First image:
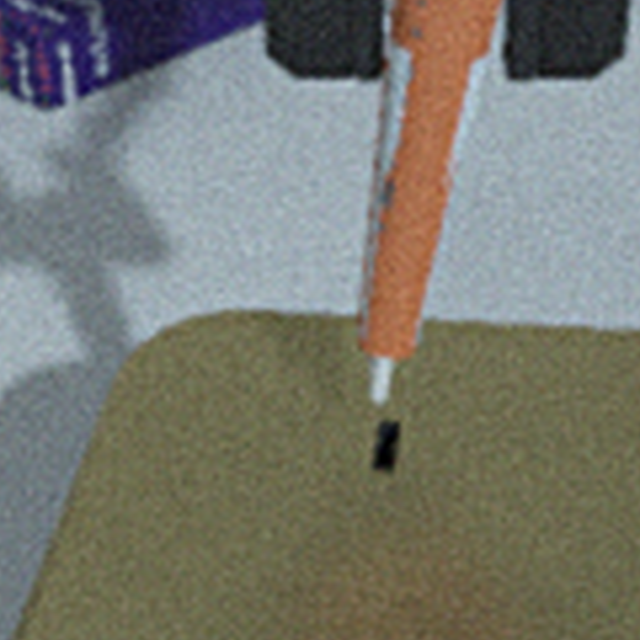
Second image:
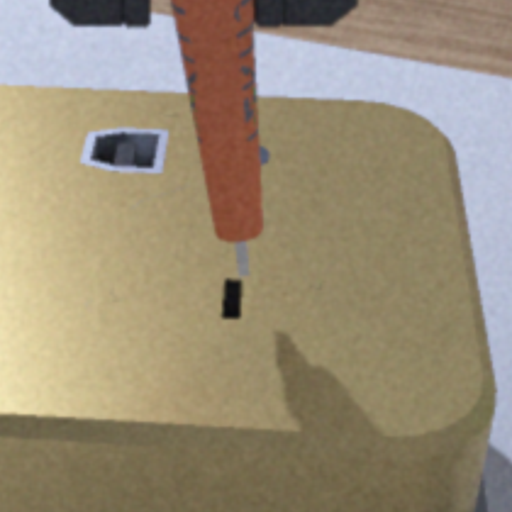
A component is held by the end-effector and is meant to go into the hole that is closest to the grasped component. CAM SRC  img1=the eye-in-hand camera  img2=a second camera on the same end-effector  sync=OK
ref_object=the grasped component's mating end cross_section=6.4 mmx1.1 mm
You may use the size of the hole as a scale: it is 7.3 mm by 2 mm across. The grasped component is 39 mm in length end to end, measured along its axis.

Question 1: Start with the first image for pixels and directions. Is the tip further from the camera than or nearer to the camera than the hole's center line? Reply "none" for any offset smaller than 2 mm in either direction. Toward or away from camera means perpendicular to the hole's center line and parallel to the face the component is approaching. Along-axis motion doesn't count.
none
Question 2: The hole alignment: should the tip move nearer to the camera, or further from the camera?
nearer
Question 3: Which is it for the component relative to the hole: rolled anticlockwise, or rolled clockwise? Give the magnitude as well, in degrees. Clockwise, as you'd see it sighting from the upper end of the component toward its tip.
anticlockwise, 5°
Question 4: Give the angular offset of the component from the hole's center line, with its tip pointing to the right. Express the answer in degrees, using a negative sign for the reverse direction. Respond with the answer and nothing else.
-8
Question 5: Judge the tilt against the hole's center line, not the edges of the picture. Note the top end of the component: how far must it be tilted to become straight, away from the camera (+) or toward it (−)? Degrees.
-2°
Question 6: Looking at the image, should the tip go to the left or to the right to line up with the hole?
right
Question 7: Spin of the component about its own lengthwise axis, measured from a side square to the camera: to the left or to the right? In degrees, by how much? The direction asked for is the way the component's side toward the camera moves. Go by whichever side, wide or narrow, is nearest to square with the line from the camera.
Hard to tell from this view: probably between 17° left and 10° right. A closer look or another angle would help.
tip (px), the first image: (377, 381)
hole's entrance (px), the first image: (386, 445)
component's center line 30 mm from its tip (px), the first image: (437, 36)
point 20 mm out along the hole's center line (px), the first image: (387, 240)
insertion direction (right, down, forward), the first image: [0.00, 0.78, 0.62]
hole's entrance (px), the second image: (232, 298)
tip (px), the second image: (242, 257)
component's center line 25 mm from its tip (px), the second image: (215, 30)
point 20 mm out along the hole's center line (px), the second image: (240, 126)
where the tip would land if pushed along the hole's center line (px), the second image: (240, 305)
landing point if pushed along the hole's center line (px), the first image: (377, 437)
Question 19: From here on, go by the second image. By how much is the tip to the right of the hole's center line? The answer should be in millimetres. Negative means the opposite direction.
1
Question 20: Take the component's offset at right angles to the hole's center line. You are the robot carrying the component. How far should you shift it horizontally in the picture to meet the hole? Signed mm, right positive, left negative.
-1 mm
